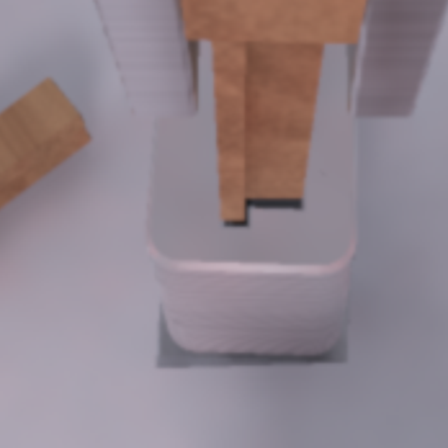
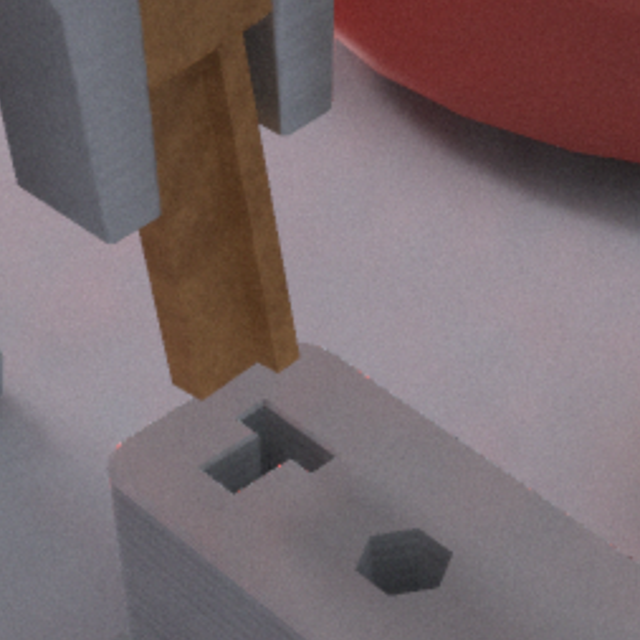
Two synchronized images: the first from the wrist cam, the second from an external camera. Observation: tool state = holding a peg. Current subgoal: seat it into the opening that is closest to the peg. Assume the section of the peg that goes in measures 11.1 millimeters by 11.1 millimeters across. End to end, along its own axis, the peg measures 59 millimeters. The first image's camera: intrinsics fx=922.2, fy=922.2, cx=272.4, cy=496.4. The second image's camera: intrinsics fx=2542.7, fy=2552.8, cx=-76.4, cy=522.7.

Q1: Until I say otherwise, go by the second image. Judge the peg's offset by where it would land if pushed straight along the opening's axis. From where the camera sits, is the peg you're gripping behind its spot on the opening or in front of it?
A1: Behind
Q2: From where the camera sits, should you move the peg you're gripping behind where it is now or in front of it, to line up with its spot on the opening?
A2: In front
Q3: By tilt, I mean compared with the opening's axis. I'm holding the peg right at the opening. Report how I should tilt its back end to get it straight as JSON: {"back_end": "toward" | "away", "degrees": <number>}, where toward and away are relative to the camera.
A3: {"back_end": "toward", "degrees": 3}
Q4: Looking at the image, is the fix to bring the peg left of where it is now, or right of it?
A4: The fix is to bring it right.
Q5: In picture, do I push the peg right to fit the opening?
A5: Yes
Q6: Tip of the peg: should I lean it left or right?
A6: Left.
